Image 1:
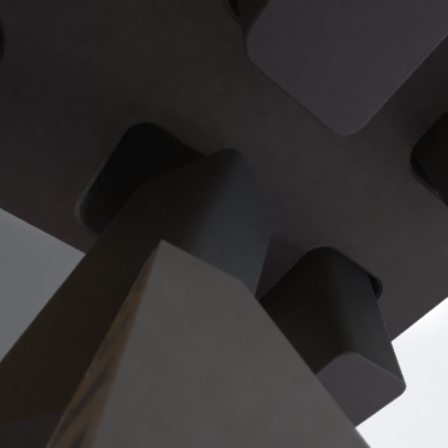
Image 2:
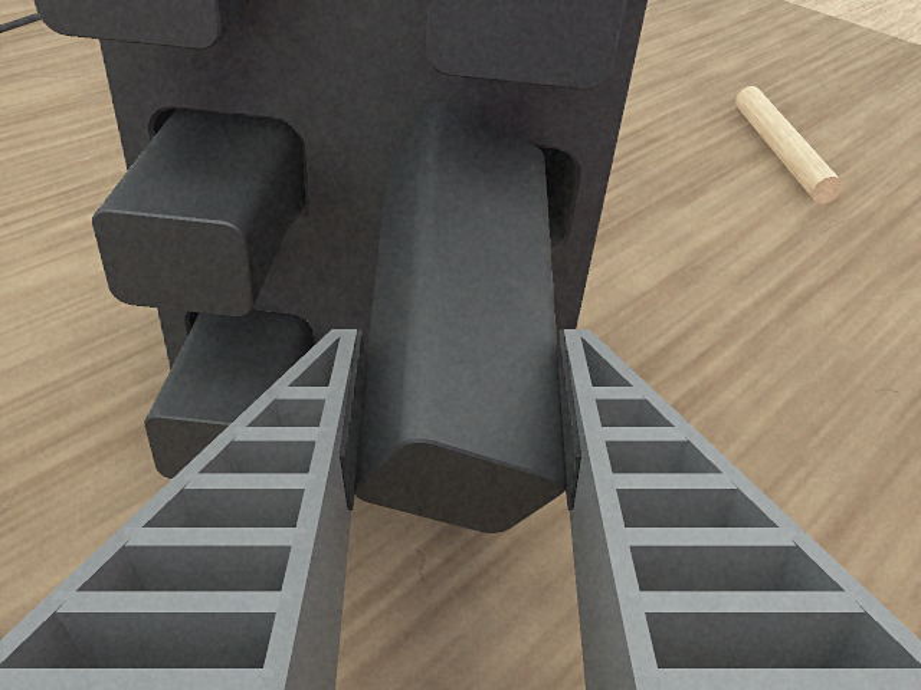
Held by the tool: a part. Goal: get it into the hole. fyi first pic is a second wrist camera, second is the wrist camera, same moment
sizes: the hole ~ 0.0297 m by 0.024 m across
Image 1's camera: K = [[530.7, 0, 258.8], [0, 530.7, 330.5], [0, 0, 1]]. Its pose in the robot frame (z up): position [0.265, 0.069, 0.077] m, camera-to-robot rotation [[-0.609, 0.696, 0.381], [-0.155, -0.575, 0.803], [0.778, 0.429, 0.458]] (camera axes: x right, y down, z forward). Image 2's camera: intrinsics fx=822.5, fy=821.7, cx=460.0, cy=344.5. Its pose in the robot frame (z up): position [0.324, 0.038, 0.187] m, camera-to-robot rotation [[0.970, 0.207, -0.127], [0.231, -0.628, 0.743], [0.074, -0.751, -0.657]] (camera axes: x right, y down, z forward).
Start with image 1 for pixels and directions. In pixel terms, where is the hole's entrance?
(151, 201)
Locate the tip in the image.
(205, 208)
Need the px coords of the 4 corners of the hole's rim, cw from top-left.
(138, 113), (236, 181), (162, 272), (69, 220)
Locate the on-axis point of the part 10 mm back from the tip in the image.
(194, 230)
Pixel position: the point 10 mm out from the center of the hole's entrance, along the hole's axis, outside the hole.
(147, 225)
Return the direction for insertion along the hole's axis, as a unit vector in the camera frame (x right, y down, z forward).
[-0.06, -0.68, 0.73]
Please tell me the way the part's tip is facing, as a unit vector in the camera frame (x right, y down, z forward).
[0.15, -0.62, 0.77]
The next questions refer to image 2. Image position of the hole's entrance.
(498, 199)
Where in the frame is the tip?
(465, 161)
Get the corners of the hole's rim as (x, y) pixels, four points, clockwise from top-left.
(428, 137), (581, 153), (561, 255), (422, 240)
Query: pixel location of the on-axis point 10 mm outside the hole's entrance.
(495, 225)
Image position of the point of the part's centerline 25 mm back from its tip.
(463, 256)
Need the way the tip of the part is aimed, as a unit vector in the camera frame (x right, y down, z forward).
[0.02, -0.80, 0.60]
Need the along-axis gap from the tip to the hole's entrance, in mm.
3
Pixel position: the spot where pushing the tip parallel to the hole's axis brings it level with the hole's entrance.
(466, 153)
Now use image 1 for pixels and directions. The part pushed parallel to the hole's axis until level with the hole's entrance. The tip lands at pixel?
(205, 201)
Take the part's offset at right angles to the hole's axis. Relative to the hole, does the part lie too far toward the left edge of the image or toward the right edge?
It lies too far toward the right edge.
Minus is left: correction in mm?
-12 mm
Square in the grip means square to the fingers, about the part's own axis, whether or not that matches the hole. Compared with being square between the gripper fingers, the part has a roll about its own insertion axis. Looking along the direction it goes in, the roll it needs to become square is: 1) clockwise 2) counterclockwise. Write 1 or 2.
2
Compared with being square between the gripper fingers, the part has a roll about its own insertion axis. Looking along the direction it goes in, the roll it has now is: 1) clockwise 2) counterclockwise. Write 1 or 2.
1
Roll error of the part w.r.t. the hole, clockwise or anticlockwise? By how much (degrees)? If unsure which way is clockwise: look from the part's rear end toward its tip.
26.2° clockwise
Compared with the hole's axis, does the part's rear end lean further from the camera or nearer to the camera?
Nearer
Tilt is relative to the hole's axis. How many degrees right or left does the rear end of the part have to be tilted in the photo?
12.5° right.
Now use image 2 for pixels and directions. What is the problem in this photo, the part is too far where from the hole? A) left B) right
A
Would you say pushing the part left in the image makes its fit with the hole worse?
Yes
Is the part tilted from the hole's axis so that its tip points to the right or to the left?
Left
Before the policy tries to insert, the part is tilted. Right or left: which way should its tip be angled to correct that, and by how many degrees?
Right, 4.5 degrees
